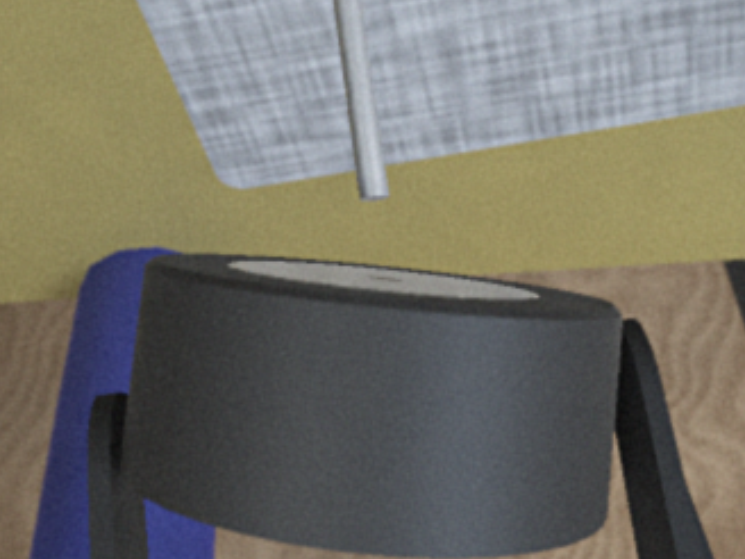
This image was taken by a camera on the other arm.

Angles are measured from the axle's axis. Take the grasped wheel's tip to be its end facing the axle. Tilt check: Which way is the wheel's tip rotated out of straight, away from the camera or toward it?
The tip is rotated 10° toward the camera.
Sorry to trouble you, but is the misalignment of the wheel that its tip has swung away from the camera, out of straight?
No
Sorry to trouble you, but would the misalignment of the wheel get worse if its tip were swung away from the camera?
No
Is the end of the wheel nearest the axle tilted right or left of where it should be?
right
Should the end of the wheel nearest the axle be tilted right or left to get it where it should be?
left
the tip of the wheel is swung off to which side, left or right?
right
